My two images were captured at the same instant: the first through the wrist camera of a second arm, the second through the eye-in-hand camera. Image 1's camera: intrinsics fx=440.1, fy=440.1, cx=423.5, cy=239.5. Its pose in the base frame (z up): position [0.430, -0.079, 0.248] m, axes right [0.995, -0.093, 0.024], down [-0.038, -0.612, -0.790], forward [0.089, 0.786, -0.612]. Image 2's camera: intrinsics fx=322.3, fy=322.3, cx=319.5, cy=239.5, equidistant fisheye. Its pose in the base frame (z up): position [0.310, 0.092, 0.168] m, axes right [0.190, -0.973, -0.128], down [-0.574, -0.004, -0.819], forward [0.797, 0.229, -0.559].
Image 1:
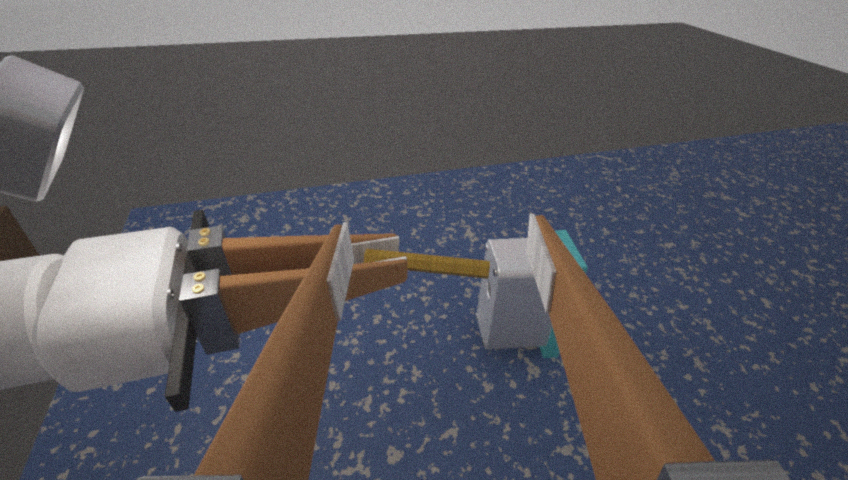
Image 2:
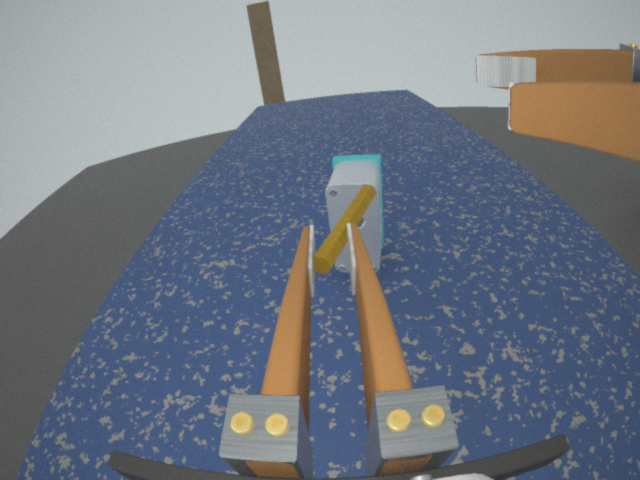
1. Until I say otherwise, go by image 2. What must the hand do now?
Swing the held insert's rear end 13° right and 3° to the near side, pivoting on its tip. Shift the held insert 4.4 mm left and 26.2 mm to the far side. Then push it straight in.
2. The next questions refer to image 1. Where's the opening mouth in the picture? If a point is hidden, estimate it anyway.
[488, 288]
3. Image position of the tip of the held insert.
[489, 269]
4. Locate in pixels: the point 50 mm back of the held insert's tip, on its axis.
[404, 261]
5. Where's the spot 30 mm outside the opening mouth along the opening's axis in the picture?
[441, 291]
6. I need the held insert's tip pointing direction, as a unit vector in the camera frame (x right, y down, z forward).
[0.99, 0.10, -0.10]
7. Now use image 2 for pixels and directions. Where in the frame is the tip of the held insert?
[368, 192]
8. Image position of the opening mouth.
[356, 221]
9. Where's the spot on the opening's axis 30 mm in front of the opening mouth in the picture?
[351, 248]
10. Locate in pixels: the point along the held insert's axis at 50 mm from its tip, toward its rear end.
[339, 236]
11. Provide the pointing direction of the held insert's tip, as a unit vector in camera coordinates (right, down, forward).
[0.41, -0.56, 0.72]
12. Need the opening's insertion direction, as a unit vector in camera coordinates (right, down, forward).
[0.19, -0.57, 0.80]
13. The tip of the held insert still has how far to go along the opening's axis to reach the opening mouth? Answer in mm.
4.7 mm
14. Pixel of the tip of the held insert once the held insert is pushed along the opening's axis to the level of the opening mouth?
[368, 188]
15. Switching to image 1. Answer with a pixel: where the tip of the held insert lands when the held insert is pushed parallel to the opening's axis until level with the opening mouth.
[497, 269]
